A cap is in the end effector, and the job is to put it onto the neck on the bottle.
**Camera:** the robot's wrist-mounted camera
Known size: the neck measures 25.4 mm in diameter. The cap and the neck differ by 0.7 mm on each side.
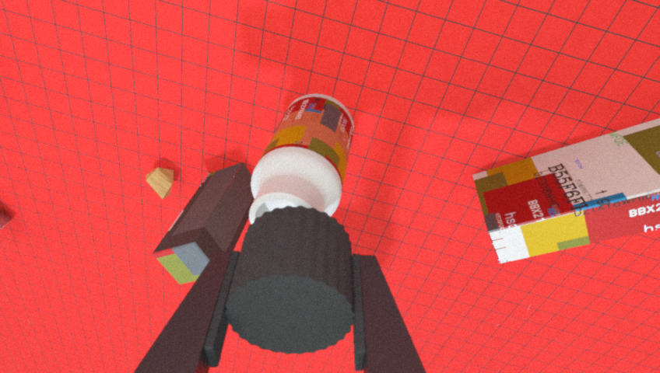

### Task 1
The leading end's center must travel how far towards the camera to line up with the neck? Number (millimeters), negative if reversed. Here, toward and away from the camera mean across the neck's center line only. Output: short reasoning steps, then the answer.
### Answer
Leading end at (297, 247), neck at (283, 222)
Gap along the axis ≈ 19.0 mm
Pushed straight on, it lands at (309, 207)
Its miss has a component of 22.0 px nearer to the camera
Scale that way ≈ 2.18 px/mm
Offset = 22.0 / 2.18 = 10.1 mm
Answer: -10.1
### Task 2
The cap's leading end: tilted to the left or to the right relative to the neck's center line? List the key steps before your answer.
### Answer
Leading end at (297, 247)
20 mm back along its center line: (291, 302)
If it were straight, that would be at (281, 301)
The difference has a component of 9.7 px to the right
At about 3.88 px/mm, that's 9.7 / 3.88 = 2.5 mm
Its rear end leans asin(2.5 / 20) = 7° that way, so its leading end points to the left
Answer: Left
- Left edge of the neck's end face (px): (250, 212)
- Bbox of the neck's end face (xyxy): [250, 195, 318, 247]
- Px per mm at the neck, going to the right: 2.9
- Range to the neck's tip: 14.1 cm
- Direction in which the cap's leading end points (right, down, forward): [0.01, -0.59, 0.81]
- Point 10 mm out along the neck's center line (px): (276, 242)
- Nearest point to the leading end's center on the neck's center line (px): (269, 262)
